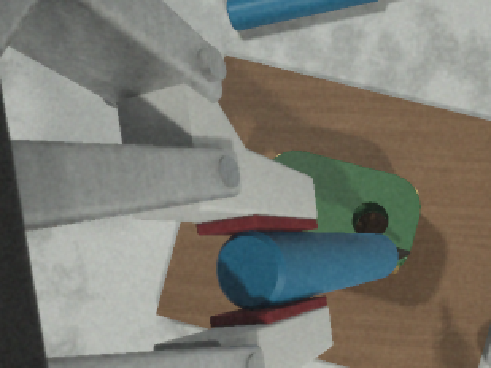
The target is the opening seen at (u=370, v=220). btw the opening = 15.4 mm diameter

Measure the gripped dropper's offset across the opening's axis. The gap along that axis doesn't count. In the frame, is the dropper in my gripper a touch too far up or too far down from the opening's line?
down

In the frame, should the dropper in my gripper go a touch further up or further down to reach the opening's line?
up

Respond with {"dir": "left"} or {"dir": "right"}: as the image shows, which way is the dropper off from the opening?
{"dir": "right"}

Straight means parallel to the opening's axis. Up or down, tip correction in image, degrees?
Down 7°

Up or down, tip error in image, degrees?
Up 7°

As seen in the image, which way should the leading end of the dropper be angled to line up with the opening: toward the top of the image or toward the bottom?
bottom

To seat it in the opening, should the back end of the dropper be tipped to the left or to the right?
right

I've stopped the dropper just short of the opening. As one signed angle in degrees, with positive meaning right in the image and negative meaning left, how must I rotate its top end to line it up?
16°

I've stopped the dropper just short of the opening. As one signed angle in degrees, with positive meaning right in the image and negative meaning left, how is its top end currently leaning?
-16°
